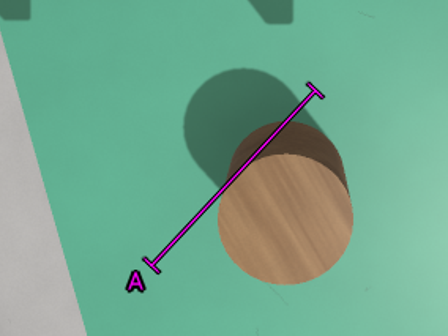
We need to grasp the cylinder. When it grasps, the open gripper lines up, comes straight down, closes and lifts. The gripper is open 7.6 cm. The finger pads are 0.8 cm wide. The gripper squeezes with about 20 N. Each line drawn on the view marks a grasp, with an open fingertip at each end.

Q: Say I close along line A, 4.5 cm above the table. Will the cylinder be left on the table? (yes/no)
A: yes
